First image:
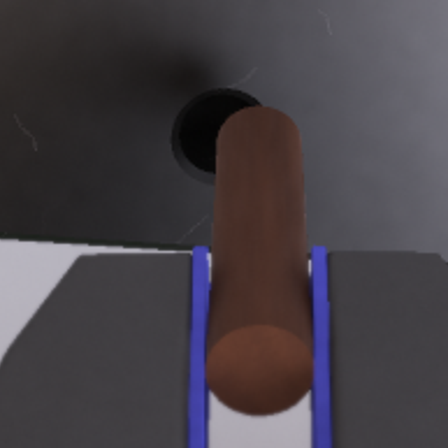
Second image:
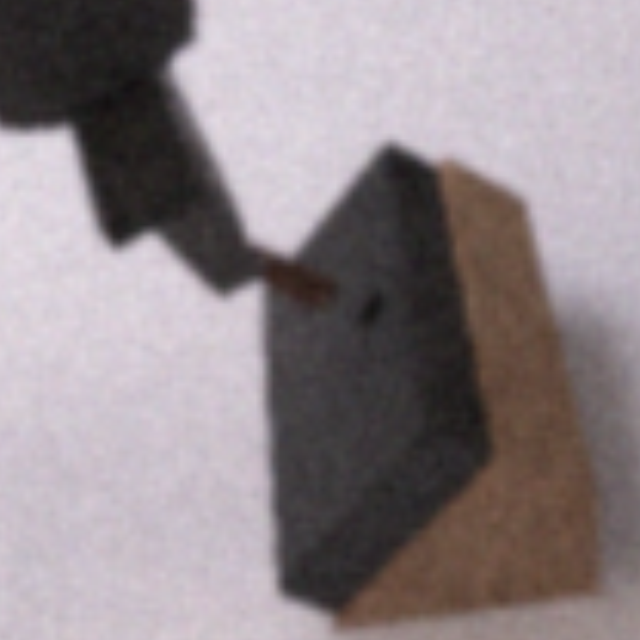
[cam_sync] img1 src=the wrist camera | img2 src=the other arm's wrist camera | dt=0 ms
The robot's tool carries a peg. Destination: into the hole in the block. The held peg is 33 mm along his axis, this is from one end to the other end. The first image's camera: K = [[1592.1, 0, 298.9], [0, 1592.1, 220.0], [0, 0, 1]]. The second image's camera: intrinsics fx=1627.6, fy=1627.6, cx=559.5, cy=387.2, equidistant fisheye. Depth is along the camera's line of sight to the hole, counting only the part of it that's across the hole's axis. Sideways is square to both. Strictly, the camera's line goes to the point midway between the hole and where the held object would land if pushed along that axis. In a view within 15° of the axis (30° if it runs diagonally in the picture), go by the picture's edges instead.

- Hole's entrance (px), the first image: (222, 137)
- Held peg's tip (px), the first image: (259, 144)
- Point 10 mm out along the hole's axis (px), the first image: (239, 180)
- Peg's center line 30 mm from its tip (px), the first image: (259, 347)
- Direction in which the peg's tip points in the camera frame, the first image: [-0.02, -0.47, 0.88]
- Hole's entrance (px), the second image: (370, 308)
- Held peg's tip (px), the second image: (325, 295)
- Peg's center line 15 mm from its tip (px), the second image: (264, 266)
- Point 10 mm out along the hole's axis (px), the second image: (326, 288)
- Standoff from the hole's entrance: 8.5 mm
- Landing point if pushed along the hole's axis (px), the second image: (362, 312)
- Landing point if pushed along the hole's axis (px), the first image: (243, 110)
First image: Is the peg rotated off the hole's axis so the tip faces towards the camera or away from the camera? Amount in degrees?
Towards, 1 degree
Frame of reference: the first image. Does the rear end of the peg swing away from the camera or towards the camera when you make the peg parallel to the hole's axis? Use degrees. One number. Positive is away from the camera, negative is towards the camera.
-1
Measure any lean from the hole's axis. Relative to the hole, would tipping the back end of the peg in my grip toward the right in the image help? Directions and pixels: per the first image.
Yes
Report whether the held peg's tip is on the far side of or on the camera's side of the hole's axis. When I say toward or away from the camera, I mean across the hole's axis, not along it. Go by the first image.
Camera's side
